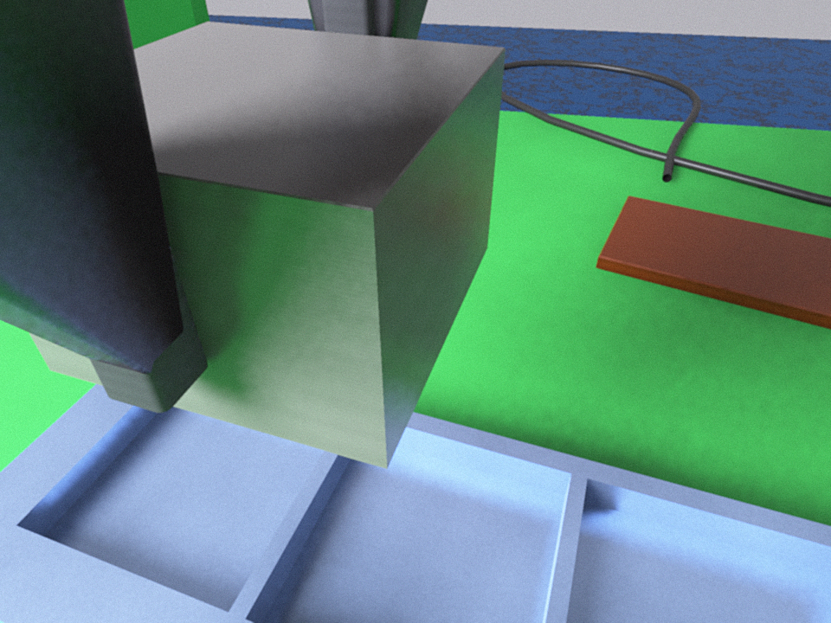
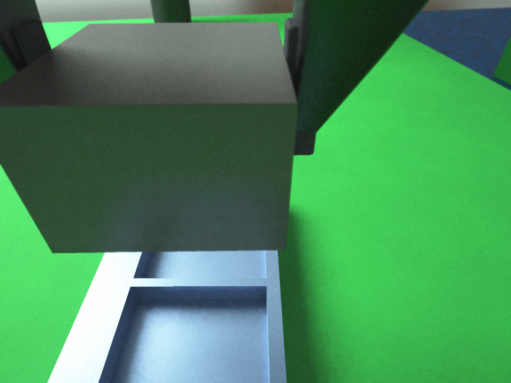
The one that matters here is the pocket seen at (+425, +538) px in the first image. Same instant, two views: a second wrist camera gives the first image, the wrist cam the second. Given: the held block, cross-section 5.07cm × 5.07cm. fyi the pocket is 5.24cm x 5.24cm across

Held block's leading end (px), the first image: [297, 302]
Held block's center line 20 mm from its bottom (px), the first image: [278, 189]
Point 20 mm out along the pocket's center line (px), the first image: [425, 481]
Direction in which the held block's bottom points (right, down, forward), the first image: [0.00, 0.78, 0.63]
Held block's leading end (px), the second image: [186, 180]
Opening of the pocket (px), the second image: [188, 355]
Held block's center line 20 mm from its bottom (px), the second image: [175, 115]
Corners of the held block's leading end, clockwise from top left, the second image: [121, 135], [272, 133], [285, 250], [52, 253]
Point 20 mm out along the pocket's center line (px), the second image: [179, 323]
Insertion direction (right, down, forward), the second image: [0.00, 0.78, 0.63]
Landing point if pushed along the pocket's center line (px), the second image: [205, 292]
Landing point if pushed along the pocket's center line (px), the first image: [329, 494]
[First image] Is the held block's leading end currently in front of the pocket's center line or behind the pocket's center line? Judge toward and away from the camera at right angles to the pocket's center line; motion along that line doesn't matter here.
Behind
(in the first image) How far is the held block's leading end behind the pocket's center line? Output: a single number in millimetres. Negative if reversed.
13.2
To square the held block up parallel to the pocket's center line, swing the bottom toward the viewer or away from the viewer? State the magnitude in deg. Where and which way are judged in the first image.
0 deg
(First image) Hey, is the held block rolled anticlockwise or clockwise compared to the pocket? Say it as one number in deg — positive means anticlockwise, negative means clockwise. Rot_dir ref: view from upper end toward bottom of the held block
1
